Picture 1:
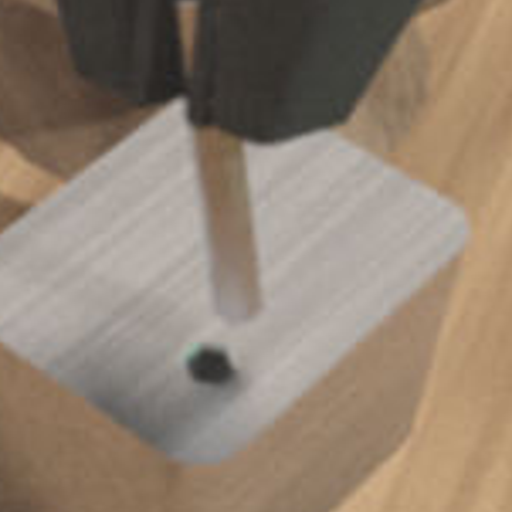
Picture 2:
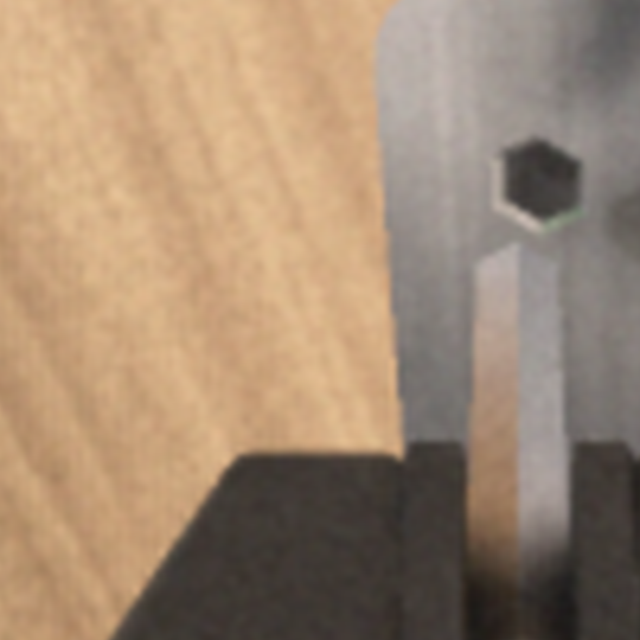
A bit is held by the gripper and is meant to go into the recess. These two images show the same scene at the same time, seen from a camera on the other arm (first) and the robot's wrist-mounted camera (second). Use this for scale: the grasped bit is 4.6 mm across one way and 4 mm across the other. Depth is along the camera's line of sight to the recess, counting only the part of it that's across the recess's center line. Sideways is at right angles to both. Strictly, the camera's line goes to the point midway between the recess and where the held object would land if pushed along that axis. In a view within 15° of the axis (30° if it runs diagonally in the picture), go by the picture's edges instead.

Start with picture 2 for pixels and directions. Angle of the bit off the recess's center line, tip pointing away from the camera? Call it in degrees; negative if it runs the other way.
8
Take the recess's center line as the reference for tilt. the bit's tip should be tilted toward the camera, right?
yes
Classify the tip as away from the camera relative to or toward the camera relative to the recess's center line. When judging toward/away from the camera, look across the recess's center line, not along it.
Away
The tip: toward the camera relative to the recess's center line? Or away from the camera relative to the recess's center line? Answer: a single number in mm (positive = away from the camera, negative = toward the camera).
3
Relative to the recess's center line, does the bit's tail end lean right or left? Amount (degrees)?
12 degrees right
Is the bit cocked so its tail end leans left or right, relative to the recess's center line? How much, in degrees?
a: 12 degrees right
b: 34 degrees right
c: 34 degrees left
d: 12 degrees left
a
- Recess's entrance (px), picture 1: (210, 362)
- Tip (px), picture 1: (239, 311)
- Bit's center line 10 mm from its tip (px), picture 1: (227, 224)
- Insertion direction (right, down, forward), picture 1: [0.01, 0.58, 0.82]
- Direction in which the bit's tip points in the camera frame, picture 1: [0.20, 0.68, 0.71]
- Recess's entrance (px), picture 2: (539, 185)
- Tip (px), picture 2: (516, 279)
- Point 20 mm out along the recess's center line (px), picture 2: (434, 378)
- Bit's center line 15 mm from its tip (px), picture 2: (517, 432)
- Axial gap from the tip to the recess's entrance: 5 mm
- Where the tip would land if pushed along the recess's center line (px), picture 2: (536, 241)
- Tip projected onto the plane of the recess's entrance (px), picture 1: (234, 344)
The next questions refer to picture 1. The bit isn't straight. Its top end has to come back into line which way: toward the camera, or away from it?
toward
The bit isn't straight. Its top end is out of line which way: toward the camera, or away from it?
away
